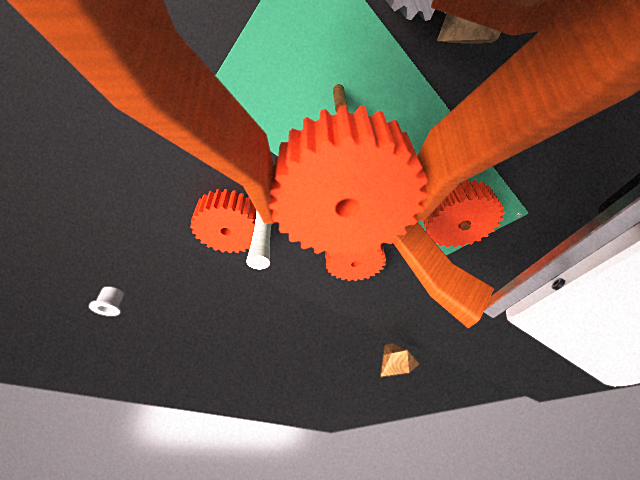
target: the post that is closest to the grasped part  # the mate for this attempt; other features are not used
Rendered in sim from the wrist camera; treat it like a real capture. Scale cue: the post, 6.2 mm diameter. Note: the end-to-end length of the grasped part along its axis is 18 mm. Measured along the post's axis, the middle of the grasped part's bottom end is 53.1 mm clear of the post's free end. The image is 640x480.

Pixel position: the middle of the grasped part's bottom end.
[343, 174]

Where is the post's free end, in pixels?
[341, 108]

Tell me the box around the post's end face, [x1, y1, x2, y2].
[335, 102, 347, 114]

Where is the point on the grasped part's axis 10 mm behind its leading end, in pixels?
[345, 191]

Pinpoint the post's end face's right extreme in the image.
[347, 107]

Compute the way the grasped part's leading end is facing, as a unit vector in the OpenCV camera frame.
[-0.01, -0.76, 0.65]

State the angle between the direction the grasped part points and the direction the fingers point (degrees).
70

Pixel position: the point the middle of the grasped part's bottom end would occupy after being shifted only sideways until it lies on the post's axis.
[352, 174]

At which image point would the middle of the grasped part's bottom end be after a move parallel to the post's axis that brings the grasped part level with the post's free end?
[334, 108]

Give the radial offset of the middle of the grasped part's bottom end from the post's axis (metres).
0.0035
